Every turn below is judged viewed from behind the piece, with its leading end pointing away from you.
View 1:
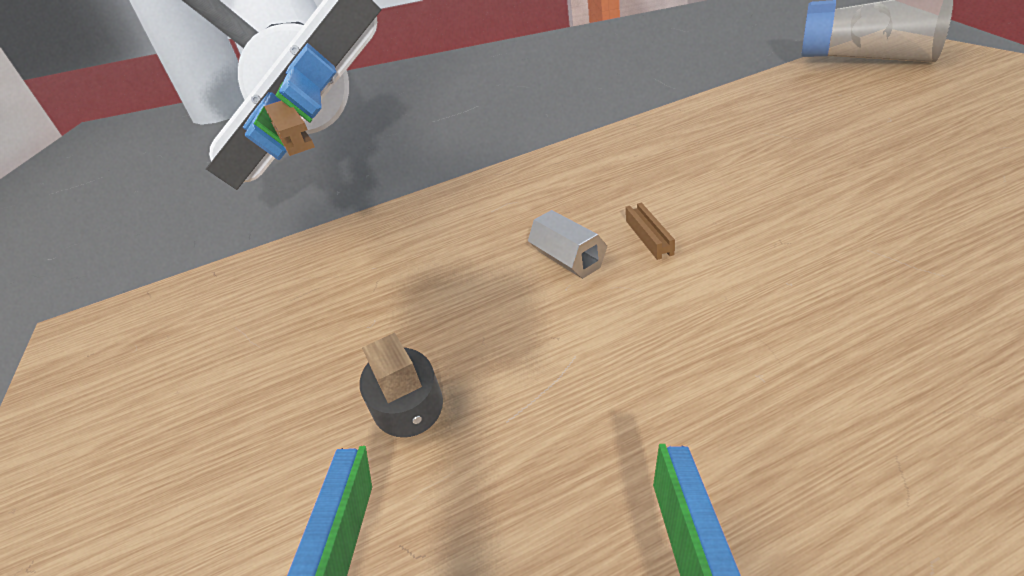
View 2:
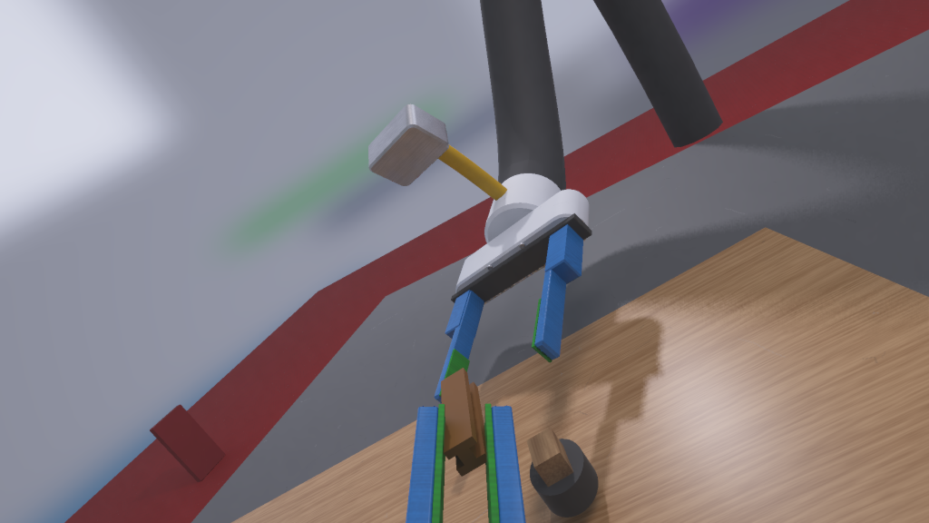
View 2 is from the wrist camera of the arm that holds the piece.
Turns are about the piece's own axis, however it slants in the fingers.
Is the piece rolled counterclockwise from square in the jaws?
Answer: yes
